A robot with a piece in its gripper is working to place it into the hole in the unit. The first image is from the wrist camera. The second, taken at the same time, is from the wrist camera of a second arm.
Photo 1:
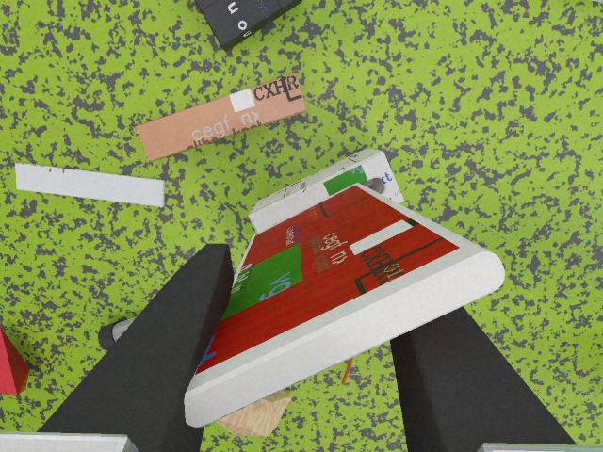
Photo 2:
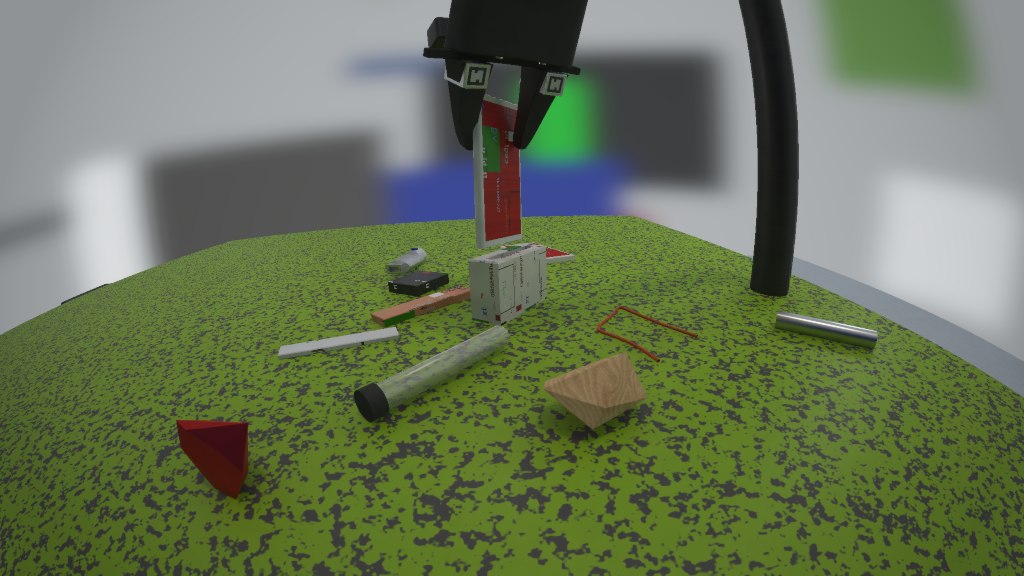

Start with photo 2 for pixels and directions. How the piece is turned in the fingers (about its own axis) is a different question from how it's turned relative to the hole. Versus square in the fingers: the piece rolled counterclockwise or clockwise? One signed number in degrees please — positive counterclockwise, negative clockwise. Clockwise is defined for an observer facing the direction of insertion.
28

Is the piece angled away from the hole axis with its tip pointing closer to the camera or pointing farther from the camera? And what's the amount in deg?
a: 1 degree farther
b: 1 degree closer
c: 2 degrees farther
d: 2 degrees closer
d

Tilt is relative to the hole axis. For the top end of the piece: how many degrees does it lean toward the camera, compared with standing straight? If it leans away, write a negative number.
-2°

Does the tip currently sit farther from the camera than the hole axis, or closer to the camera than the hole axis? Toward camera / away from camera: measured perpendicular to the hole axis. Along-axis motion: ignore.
closer

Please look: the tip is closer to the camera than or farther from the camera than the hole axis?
closer

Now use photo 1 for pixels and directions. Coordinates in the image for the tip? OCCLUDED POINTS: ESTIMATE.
(307, 215)

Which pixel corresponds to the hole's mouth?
(327, 210)

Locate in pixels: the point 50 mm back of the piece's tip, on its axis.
(313, 243)

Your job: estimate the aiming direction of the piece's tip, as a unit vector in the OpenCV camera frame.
[-0.02, -0.22, 0.98]

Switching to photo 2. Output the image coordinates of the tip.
(500, 243)

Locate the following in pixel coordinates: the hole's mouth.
(511, 251)

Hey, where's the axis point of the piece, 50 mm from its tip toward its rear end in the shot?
(498, 178)

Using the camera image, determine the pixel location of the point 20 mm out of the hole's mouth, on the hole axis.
(510, 226)

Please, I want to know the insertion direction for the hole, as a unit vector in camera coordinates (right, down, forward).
[0.03, 0.96, 0.28]

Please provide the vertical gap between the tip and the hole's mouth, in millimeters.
7.7 mm

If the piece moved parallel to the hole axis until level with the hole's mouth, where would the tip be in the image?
(501, 253)

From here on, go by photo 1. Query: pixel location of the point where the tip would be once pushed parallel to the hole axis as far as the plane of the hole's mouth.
(307, 212)
